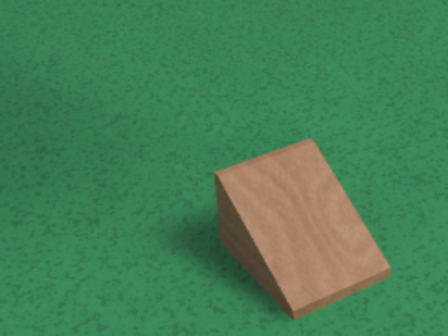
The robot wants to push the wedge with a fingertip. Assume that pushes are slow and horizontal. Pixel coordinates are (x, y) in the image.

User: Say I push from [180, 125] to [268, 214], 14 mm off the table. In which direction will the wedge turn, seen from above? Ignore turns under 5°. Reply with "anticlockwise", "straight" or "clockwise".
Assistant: anticlockwise
